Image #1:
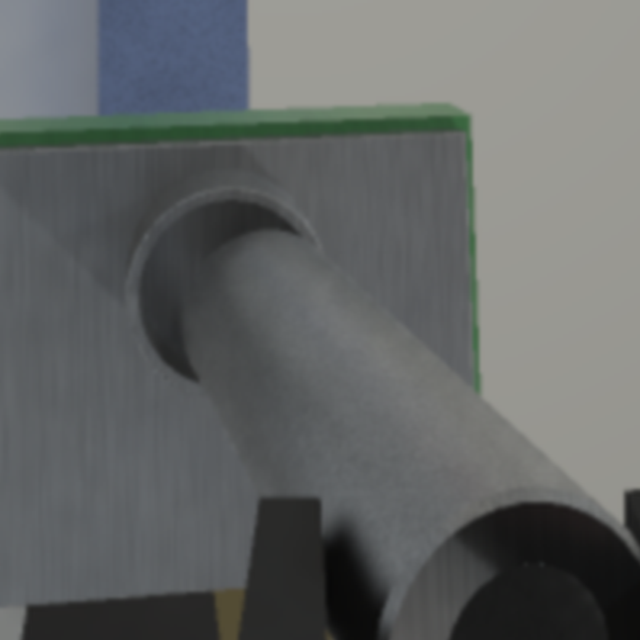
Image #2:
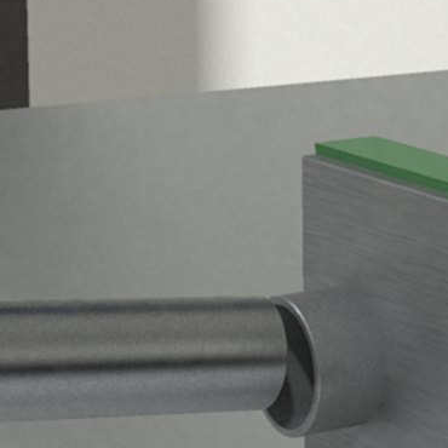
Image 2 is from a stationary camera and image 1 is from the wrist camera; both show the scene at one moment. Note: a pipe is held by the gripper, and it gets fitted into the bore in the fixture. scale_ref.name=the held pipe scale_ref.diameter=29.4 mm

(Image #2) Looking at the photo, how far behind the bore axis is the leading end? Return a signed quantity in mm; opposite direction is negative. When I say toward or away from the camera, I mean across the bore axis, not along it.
-4

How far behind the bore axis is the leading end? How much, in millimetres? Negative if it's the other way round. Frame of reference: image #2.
-4
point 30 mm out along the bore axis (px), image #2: [178, 385]

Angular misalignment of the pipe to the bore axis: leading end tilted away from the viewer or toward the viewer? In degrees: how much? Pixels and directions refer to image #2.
2.2 degrees away

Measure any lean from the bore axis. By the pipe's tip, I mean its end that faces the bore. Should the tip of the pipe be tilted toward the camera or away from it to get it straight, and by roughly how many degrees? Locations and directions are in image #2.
Toward the camera, 2.2°
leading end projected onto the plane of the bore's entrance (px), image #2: [286, 347]
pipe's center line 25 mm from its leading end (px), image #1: [300, 363]
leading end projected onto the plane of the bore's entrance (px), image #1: [260, 303]

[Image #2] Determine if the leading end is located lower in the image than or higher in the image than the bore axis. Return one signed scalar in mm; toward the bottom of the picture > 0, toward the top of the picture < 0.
-5

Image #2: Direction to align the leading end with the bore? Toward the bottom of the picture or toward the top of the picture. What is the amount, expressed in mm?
5 mm down
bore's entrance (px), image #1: [229, 293]
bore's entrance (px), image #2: [282, 366]
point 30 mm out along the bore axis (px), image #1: [242, 346]
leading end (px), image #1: [264, 316]
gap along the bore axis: 8 mm
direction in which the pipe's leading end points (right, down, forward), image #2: [0.80, 0.05, 0.60]
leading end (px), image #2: [258, 352]

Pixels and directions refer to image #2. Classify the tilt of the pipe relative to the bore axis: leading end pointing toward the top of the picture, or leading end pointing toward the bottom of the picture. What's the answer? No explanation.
down

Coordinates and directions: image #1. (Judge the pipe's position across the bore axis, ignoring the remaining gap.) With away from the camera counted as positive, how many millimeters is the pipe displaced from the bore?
3 mm

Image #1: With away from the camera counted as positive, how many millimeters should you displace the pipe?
-3 mm
